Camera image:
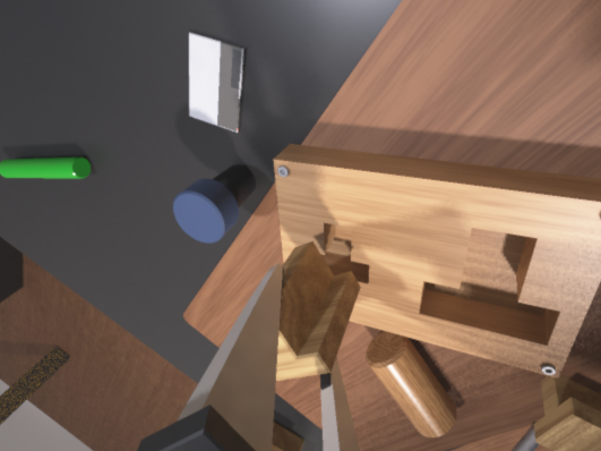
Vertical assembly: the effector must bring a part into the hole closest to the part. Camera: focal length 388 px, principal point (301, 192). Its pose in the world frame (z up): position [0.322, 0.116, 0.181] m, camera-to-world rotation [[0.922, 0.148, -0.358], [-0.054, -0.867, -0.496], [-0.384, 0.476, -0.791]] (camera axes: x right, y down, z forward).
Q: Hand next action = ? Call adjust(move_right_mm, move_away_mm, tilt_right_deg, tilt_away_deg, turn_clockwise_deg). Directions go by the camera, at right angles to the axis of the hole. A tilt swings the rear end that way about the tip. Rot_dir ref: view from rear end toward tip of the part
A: adjust(4.2, -1.6, -1, 6, 31)
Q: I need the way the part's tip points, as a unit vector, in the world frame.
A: [-0.05, -0.09, -1.00]
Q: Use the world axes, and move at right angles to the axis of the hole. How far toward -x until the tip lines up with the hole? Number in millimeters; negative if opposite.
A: -4.5
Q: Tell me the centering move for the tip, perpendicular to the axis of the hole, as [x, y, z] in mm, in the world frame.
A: [4.5, -0.1, 0.0]
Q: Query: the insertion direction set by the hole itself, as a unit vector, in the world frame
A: [0.00, 0.00, -1.00]
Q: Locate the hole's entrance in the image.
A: (337, 252)
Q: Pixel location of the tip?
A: (319, 268)
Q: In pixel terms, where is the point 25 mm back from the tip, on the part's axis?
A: (302, 300)
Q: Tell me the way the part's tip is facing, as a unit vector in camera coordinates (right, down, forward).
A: [0.34, -0.40, 0.85]
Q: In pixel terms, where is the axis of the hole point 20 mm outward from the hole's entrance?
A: (325, 276)
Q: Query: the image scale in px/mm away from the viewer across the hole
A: 1.4
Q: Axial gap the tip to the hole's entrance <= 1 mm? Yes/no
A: no
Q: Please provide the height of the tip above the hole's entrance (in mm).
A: 15.8
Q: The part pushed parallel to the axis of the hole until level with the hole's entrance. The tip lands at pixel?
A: (329, 250)
